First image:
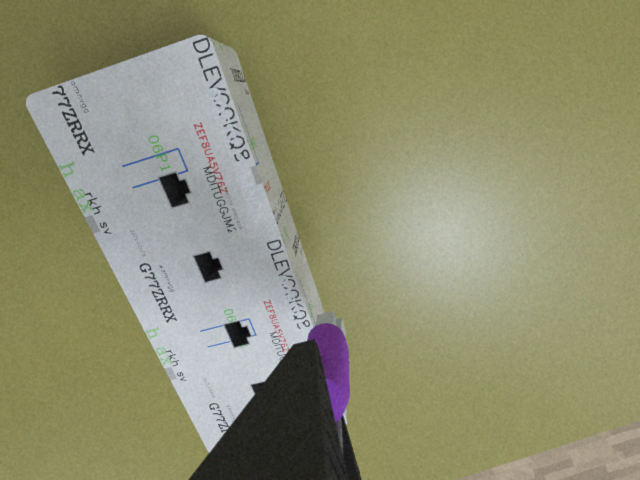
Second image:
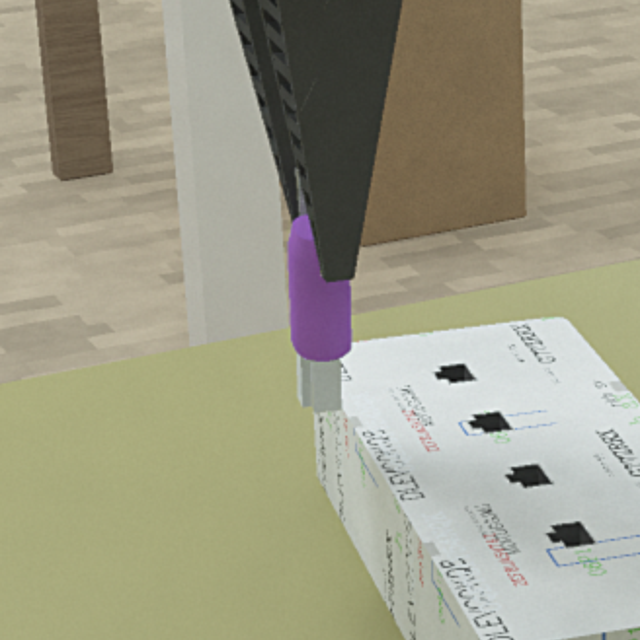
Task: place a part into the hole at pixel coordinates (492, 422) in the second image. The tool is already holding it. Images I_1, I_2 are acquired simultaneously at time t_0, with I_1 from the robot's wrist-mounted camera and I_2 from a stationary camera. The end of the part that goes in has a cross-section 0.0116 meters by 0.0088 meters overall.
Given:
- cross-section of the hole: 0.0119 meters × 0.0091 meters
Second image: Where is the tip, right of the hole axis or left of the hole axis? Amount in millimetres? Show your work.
Tip at (323, 400), hole at (492, 422)
Gap along the axis ≈ 11.9 mm
Pushed straight in, it lands at (325, 446)
Its miss has a component of 167.6 px left
Scale that way ≈ 4.17 px/mm
Offset = 167.6 / 4.17 = 40.2 mm
So: 40.2 mm left
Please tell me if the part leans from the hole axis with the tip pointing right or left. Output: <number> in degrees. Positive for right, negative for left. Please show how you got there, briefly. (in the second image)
Tip at (323, 400)
30 mm back along its center line: (319, 287)
If it were straight, that would be at (316, 281)
The difference has a component of 3.8 px right
At about 4.36 px/mm, that's 3.8 / 4.36 = 0.9 mm
Its rear end leans asin(0.9 / 30) = 2° that way, so its tip points left
So: -2
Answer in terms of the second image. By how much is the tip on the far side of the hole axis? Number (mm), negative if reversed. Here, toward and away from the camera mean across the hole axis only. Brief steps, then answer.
The second image: tip at (323, 400), hole at (492, 422)
The first image: tip at (329, 326), hole at (236, 334)
Let g be the gap along the axis, d the offset away from the second image's camera, and s the offset to the right in the second image
s ≈ -40.2 mm
In the second image it looks 6.4 mm out along the axis: 0.91 g + 0.4 d + 0.01 s = 6.4
In the first image it looks -14.1 mm out along the axis: 0.59 g + 0.73 d + 0.35 s = -14.1
Solving: g = 11.6 mm, d = -9.4 mm
So: -9.4
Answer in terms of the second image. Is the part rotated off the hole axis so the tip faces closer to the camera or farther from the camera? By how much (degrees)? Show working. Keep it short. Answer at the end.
If it were straight, the part would be seen about 67° from end-on
It's seen about 60° from end-on
Its rear end leans 67 - 60 = 7° closer to the camera, so its tip points farther from the camera
So: 7 degrees farther
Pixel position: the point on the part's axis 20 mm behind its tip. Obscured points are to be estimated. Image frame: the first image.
(327, 353)
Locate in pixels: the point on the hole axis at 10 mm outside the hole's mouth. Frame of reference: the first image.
(231, 348)
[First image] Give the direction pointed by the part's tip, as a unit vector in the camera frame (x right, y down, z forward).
[0.06, -0.24, 0.97]
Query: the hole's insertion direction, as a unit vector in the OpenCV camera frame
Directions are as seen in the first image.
[0.02, -0.35, 0.94]
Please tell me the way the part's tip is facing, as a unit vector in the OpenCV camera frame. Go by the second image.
[-0.04, 0.86, 0.52]
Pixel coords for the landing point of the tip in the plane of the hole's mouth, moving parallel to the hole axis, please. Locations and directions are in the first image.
(329, 310)
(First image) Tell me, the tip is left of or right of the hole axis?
Right
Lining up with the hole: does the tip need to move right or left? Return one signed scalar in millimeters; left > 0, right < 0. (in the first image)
36.1
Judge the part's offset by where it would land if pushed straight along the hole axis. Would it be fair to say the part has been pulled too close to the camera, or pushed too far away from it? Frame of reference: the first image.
pulled
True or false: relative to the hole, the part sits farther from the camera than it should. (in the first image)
False
